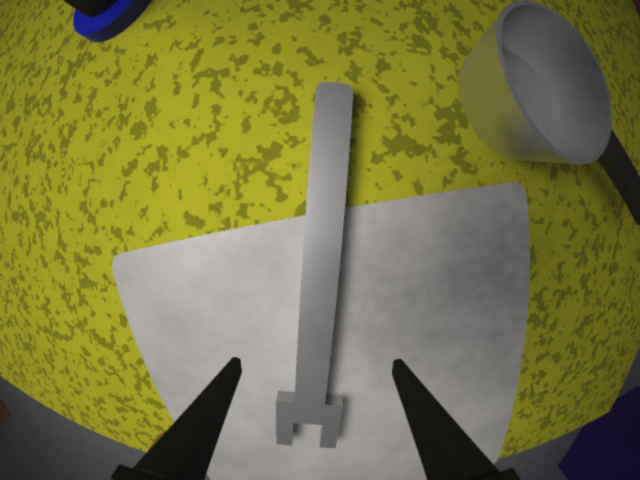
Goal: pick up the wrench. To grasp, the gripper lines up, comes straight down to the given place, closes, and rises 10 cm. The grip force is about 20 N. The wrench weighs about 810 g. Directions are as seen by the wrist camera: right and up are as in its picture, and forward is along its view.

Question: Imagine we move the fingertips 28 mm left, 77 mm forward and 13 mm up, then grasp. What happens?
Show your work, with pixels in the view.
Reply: Open fingertips: (230, 299) and (325, 302)
Their height above the table: 5 mm
Way in: a finger hits the wrench at (327, 301).
Answer: A finger hits the wrench on the way in.
